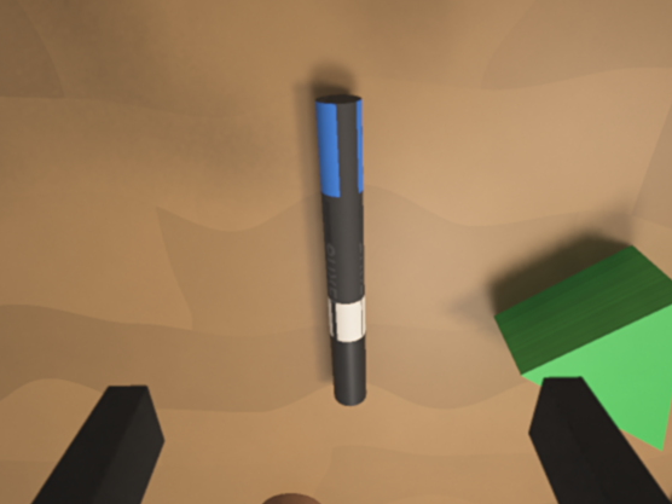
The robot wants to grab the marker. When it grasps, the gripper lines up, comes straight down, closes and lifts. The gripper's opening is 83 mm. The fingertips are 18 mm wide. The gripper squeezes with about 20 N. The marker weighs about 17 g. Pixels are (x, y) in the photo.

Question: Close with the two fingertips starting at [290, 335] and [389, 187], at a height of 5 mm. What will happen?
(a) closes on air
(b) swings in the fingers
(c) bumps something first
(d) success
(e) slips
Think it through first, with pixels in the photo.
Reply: Way in: clear.
The fingers overlap it by 11 mm from their tips.
Width at the pads: 30 mm
Once gripped, the pads press on it head-on.
Weight: about 17 g
Center of mass: [345, 274], 8 mm horizontally from the middle of where it's gripped
The pads can hold that.
Answer: d
